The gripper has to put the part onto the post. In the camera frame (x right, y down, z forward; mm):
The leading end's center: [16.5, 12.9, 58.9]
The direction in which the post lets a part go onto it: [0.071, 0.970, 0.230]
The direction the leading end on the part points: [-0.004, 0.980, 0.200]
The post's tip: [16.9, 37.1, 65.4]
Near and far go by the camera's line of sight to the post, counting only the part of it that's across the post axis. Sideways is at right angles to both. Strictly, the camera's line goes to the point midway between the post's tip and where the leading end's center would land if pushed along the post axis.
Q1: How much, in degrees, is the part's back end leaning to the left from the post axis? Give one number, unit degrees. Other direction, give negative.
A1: -3.7
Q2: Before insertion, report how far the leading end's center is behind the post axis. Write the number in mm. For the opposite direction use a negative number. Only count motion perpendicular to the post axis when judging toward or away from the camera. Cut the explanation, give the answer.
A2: -0.4
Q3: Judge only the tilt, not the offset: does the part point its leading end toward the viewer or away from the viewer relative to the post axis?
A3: toward
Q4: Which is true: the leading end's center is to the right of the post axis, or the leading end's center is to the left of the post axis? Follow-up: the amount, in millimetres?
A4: 1.5 mm right
